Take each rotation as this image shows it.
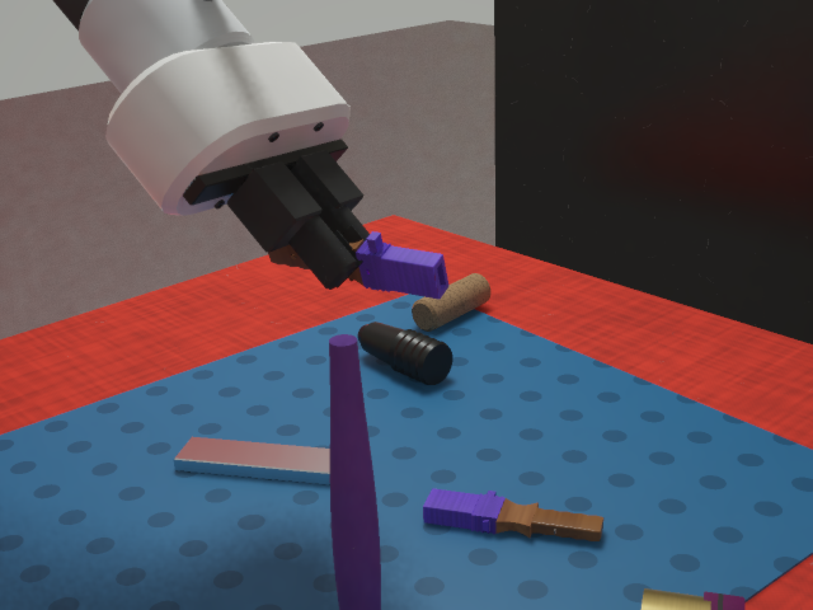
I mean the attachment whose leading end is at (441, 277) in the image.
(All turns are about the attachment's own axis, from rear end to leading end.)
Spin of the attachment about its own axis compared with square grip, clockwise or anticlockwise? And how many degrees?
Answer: anticlockwise, 23°
